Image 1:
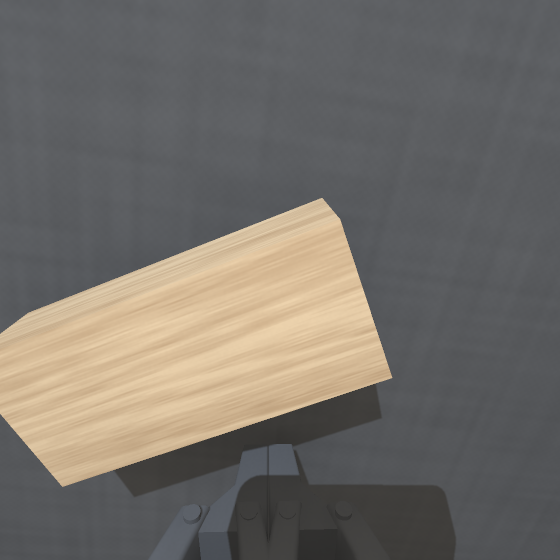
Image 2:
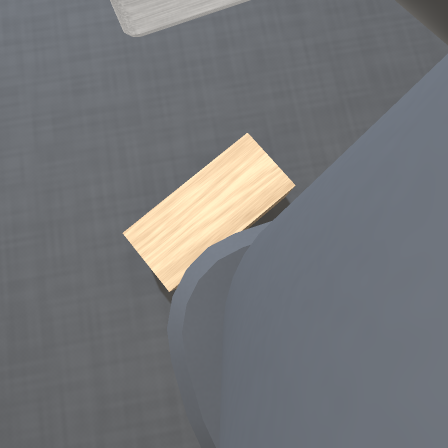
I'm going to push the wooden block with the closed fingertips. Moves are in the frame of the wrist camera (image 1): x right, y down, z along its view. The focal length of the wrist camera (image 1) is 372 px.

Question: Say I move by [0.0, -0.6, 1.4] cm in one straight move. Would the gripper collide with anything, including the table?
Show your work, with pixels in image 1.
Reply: Path of the gripper's tip: [268, 470] to [268, 436]
Height above the table: 0.8 cm to -0.8 cm
After 0.8 cm, a finger hits the table at [268, 427].
Answer: Yes.
